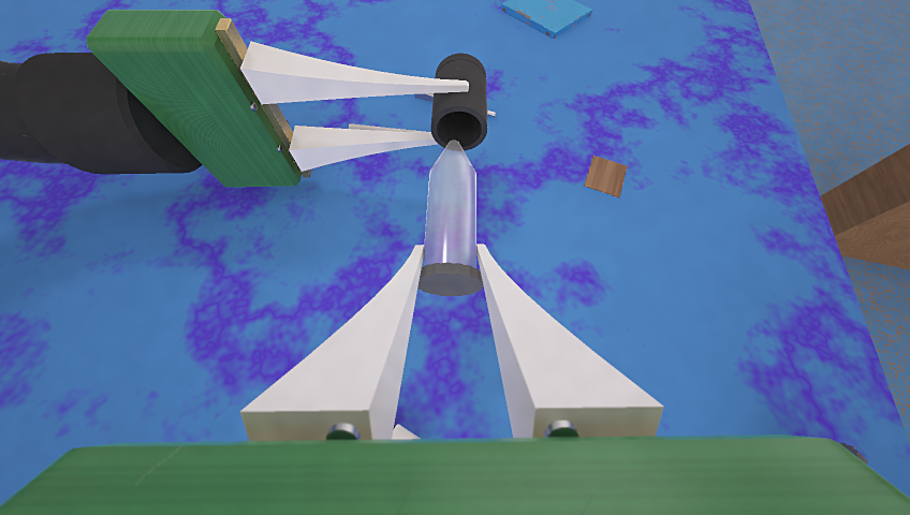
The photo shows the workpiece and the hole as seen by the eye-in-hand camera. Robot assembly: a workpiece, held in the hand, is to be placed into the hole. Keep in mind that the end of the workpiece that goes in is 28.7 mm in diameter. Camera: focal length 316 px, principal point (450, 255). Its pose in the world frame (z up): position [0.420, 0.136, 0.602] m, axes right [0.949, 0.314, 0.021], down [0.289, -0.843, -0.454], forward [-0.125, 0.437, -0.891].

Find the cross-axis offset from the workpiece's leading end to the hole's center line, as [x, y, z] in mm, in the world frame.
[2.8, 0.8, 1.5]

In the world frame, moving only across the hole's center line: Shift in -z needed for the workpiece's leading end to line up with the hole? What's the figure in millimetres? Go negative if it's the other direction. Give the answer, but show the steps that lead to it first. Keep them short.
Move right ≈ 2.9 mm, along [0.96, 0.28, 0.01]
Move away from the camera ≈ -1.5 mm, along [0.00, 0.02, -1.00]
z: 2.9 × 0.01 + -1.5 × -1.0 = 1.5 mm
So: -1.5

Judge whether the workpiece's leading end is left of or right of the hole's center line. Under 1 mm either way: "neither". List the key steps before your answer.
Tip at (454, 144), hole at (459, 130)
Gap along the axis ≈ 10.7 mm
Pushed straight in, it lands at (454, 132)
Its miss has a component of 4.5 px left
Scale that way ≈ 1.52 px/mm
Offset = 4.5 / 1.52 = 3.0 mm
So: Left

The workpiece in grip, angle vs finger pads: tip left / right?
Right

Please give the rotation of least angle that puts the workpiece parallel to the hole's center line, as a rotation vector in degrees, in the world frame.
[-1, 0, 0]
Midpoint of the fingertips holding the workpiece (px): (450, 247)
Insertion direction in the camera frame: [0.03, -0.90, 0.44]
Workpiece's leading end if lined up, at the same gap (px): (458, 142)
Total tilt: 1°
